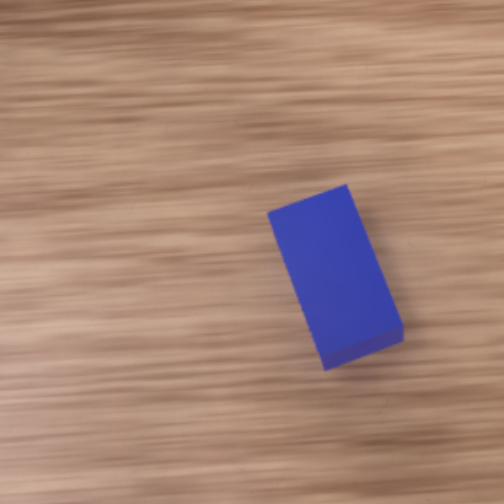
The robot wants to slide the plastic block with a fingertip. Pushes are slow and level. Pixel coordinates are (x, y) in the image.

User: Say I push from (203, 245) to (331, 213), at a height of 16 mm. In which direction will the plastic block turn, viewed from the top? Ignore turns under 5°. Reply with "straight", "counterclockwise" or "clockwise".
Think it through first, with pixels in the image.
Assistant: In the image, it goes mostly right.
The center of mass is at (335, 277).
The push's line passes above the center of mass.
Pushing right, above the center of mass, turns it clockwise.
Answer: clockwise
